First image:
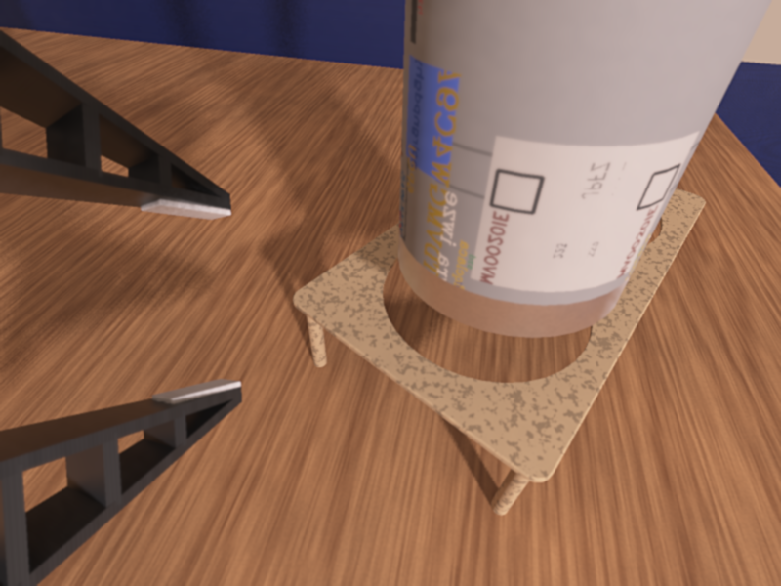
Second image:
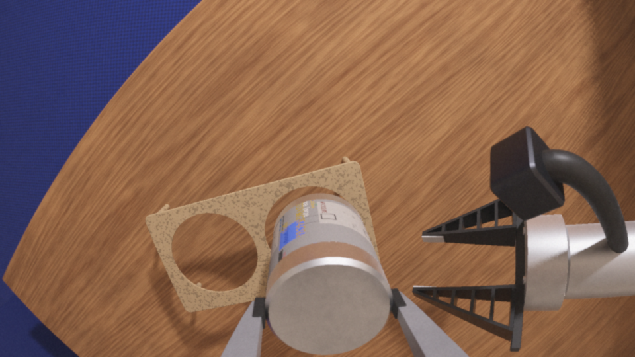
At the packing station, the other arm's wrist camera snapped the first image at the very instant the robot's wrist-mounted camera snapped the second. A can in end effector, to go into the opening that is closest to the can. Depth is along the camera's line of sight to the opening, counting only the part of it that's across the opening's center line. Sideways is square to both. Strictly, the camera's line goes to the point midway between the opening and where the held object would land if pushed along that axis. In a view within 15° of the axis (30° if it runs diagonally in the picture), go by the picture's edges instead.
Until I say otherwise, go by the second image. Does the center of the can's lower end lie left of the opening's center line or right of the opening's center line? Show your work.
Leading end at x=318, y=234, opening at x=311, y=231
Gap along the axis ≈ 19.2 mm
Pushed straight in, it lands at x=316, y=223
Its miss has a component of 6.6 px right
Scale that way ≈ 1.41 px/mm
Offset = 6.6 / 1.41 = 4.7 mm
Final answer: Right

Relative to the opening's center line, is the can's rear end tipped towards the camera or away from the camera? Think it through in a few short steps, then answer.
Leading end at x=318, y=234
50 mm back along its center line: x=324, y=277
If it were straight, that would be at x=326, y=272
The difference has a component of 4.9 px away from the camera
At about 1.62 px/mm, that's 4.9 / 1.62 = 3.0 mm
Its rear end leans asin(3.0 / 50) = 3° that way, so its leading end points towards the camera
Final answer: Away

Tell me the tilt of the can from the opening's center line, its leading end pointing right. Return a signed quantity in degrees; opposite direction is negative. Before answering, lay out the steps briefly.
Leading end at x=318, y=234
50 mm back along its center line: x=324, y=277
If it were straight, that would be at x=326, y=272
The difference has a component of 2.1 px left
At about 1.92 px/mm, that's 2.1 / 1.92 = 1.1 mm
Its rear end leans asin(1.1 / 50) = 1° that way, so its leading end points right
Final answer: 1

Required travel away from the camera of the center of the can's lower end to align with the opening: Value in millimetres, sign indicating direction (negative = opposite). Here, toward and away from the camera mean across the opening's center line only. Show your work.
The second image: leading end at x=318, y=234, opening at x=311, y=231
The first image: leading end at x=503, y=264, opening at x=484, y=294
Let g be the gap along the axis, d the offset away from the second image's camera, and s the offset to the right in the second image
s ≈ 4.7 mm
In the second image it looks 2.8 mm out along the axis: 0.4 g + 0.92 d - 0.02 s = 2.8
In the first image it looks 9.6 mm out along the axis: 0.73 g + 0.3 d - 0.61 s = 9.6
Solving: g = 19.2 mm, d = -5.2 mm
Final answer: 5.2
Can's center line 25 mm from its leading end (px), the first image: x=523, y=181
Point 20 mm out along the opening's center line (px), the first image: x=498, y=246
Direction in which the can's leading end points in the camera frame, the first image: [0.00, 0.75, 0.66]
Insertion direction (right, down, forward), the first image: [-0.03, 0.71, 0.71]
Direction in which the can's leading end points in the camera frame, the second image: [-0.06, -0.31, 0.95]
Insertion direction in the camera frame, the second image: [-0.07, -0.25, 0.97]
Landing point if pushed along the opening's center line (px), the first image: x=489, y=310

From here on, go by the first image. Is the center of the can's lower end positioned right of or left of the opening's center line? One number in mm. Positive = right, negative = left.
2.7

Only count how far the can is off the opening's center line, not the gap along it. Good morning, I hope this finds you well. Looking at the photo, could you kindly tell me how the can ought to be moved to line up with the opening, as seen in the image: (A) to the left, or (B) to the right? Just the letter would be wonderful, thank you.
A
